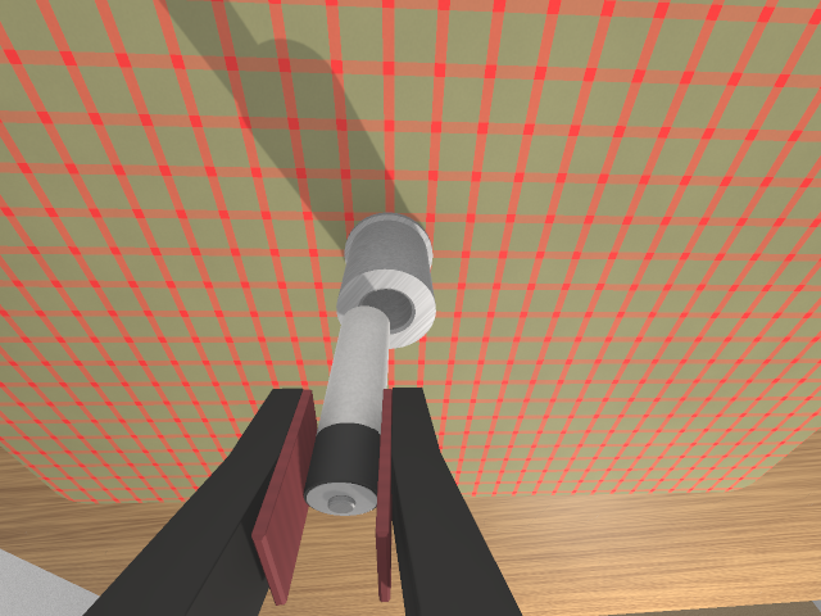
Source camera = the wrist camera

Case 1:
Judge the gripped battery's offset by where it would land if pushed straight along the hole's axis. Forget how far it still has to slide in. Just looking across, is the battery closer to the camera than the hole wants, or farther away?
farther away

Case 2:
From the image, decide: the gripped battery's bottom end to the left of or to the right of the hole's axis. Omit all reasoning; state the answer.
left

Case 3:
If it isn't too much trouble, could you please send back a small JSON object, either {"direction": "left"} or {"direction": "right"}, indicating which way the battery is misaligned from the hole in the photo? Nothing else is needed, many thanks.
{"direction": "left"}
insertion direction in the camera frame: [-0.03, -0.59, 0.81]
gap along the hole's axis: 4 mm

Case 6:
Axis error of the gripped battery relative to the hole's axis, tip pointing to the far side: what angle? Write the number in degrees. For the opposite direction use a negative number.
-1
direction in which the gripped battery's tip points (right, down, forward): [-0.01, -0.61, 0.79]
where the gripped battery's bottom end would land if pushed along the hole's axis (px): [367, 315]
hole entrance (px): [386, 312]

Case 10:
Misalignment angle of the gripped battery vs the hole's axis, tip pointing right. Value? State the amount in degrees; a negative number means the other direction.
1
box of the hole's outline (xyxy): [360, 290, 412, 332]
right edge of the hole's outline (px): [412, 314]
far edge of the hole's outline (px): [384, 332]
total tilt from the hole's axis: 2°
